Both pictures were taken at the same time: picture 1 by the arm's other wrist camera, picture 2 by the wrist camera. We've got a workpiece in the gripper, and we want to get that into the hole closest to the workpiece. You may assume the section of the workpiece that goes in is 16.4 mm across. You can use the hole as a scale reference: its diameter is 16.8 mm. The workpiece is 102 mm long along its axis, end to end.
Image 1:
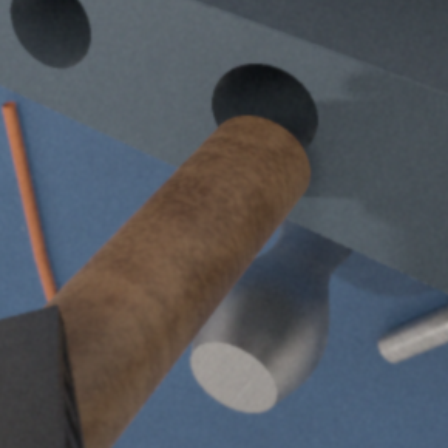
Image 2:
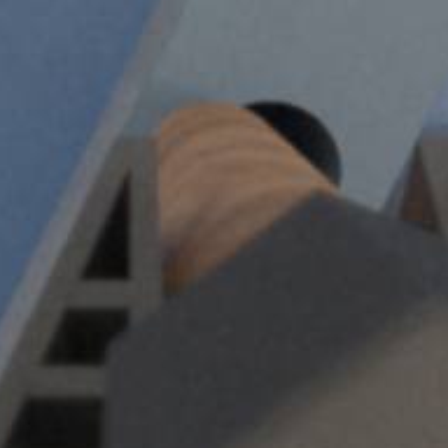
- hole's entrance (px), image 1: (262, 113)
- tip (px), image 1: (258, 162)
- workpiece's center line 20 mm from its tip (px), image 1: (196, 234)
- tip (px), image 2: (213, 173)
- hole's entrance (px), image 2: (269, 171)
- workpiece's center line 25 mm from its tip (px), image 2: (233, 214)
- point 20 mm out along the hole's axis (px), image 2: (293, 211)
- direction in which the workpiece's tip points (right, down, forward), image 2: [0.00, -0.03, 1.00]
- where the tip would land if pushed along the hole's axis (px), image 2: (210, 167)
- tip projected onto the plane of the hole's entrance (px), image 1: (266, 151)

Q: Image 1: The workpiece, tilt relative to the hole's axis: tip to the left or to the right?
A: right

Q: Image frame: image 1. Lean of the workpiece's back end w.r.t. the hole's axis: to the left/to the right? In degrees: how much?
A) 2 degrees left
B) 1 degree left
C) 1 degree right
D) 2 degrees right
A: A

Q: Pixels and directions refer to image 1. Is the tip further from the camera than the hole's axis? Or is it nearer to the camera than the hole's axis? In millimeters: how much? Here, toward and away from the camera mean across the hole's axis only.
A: further, 5.5 mm

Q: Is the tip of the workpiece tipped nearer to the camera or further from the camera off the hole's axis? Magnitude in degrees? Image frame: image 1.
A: nearer, 2 degrees

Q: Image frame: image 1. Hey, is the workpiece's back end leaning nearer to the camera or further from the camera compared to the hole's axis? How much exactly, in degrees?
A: further, 2 degrees
